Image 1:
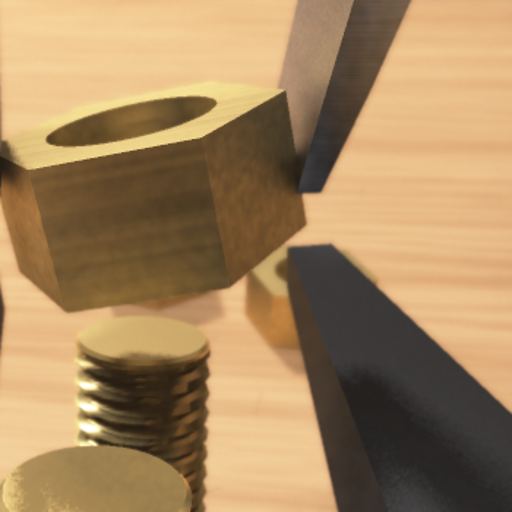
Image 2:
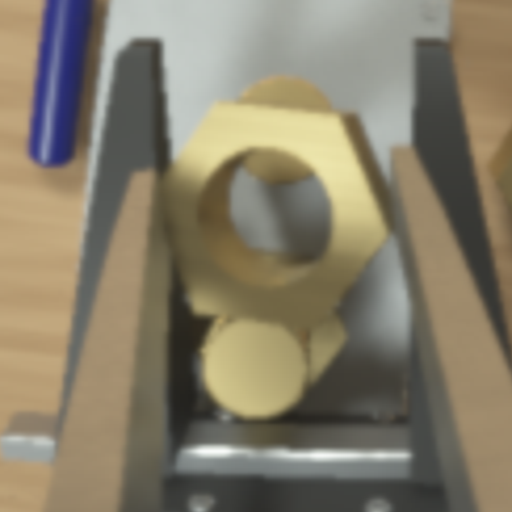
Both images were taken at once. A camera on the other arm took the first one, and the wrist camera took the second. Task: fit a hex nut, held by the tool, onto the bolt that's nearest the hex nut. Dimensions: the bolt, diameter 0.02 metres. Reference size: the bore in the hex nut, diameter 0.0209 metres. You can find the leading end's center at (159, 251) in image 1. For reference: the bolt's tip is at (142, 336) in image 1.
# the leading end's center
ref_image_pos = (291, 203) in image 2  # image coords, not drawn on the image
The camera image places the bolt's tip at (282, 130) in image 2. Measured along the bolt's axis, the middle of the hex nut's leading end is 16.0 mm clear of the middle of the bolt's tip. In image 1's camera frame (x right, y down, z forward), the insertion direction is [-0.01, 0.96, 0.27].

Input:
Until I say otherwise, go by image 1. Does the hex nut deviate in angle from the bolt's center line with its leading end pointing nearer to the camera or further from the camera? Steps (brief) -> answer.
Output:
If it were straight, the hex nut would be seen about 75° from end-on
It's seen about 71° from end-on
Its rear end leans 75 - 71 = 4° nearer to the camera, so its leading end points further from the camera
So: Further
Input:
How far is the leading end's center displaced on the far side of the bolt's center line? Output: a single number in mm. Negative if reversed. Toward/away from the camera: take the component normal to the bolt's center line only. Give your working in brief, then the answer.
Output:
Leading end at (159, 251), bolt at (142, 336)
Gap along the axis ≈ 16.0 mm
Pushed straight on, it lands at (156, 369)
Its miss has a component of 32.5 px nearer to the camera
Scale that way ≈ 2.68 px/mm
Offset = 32.5 / 2.68 = 12.1 mm
So: -12.1
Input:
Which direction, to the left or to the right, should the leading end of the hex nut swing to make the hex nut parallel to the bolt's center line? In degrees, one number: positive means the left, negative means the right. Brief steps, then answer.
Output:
Leading end at (159, 251)
10 mm back along its center line: (142, 175)
If it were straight, that would be at (160, 172)
The difference has a component of 18.1 px to the left
At about 8.18 px/mm, that's 18.1 / 8.18 = 2.2 mm
Its rear end leans asin(2.2 / 10) = 13° that way, so its leading end points to the right
So: +13
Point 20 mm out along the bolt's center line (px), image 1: (145, 199)
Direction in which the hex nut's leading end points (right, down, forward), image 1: [0.22, 0.92, 0.33]
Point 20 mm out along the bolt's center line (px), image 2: (280, 127)
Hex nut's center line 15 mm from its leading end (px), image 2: (268, 215)
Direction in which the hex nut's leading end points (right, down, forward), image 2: [0.16, -0.06, 0.99]
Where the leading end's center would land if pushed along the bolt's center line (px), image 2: (292, 198)
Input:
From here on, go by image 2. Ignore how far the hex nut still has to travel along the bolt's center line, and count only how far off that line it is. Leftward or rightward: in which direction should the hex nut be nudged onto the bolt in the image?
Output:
Leftward
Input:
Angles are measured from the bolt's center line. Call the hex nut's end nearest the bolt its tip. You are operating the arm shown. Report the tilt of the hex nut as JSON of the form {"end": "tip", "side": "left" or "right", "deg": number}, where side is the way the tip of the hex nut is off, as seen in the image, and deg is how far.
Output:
{"end": "tip", "side": "right", "deg": 13}
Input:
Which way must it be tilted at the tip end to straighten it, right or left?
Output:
left
